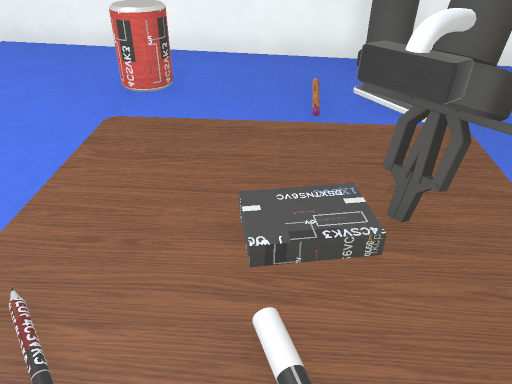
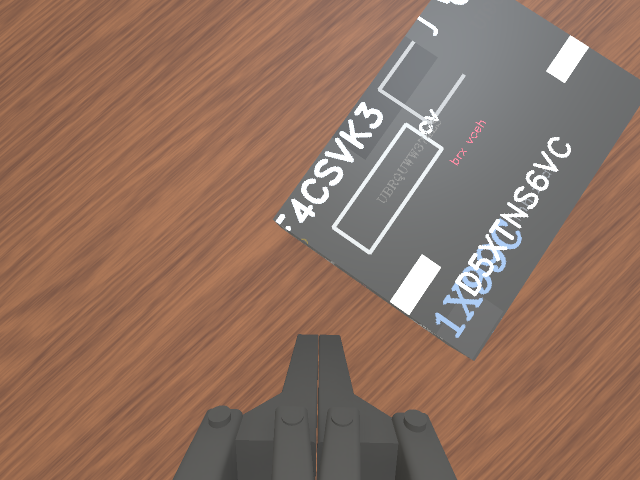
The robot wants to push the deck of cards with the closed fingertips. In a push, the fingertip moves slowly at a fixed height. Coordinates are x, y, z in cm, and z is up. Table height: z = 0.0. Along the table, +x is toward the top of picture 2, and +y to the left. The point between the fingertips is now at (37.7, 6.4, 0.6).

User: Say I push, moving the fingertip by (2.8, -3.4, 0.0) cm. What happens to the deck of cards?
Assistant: It slides, and turns counterclockwise by about 10° (seen from above).
